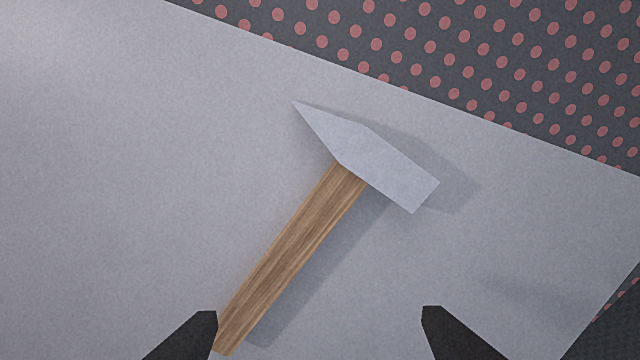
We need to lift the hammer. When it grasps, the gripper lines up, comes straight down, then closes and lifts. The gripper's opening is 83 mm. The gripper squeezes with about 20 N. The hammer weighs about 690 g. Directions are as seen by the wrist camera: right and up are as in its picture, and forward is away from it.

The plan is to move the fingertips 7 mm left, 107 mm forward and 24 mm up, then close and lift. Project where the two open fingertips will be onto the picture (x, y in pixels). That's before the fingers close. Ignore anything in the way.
(259, 219) and (362, 217)

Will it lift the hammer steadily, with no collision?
No.
